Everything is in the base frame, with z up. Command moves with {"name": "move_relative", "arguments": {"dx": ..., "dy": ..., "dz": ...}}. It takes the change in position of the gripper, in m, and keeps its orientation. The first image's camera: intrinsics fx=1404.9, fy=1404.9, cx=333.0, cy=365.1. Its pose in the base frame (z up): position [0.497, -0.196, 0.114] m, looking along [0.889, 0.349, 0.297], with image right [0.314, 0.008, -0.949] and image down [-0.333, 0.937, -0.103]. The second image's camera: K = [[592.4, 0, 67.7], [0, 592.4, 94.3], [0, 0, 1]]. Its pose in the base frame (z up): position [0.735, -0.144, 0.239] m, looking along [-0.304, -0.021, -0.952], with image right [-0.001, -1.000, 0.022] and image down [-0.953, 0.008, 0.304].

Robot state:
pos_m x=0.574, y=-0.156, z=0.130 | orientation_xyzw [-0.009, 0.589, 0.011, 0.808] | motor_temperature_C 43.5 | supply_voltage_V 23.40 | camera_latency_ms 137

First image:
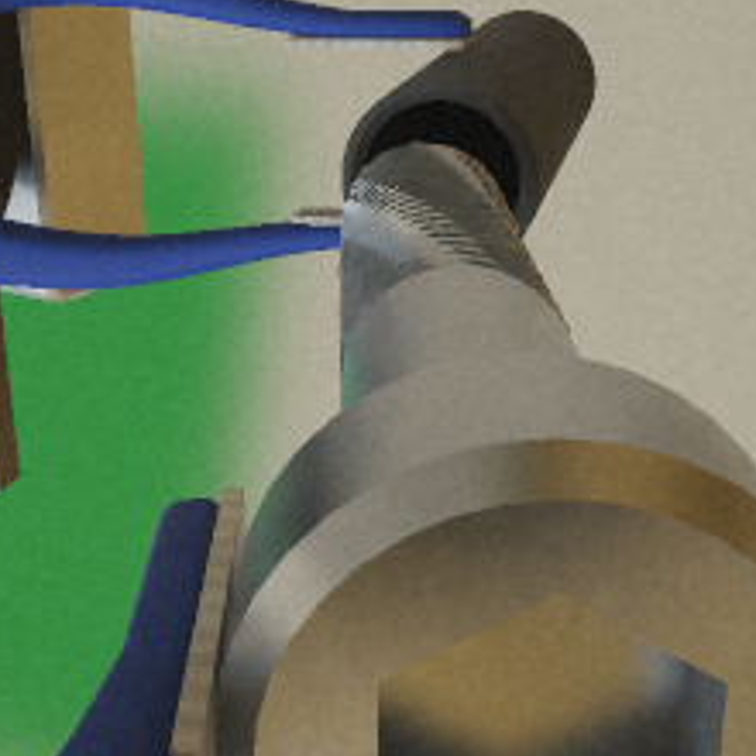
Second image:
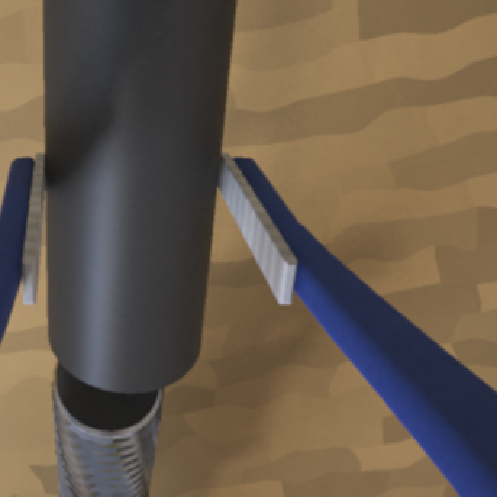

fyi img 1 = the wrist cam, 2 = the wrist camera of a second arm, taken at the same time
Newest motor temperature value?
43.5 C

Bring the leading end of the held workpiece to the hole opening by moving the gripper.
{"name": "move_relative", "arguments": {"dx": 0.010, "dy": -0.002, "dz": 0.001}}

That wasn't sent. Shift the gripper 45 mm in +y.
{"name": "move_relative", "arguments": {"dx": 0.000, "dy": 0.045, "dz": 0.000}}
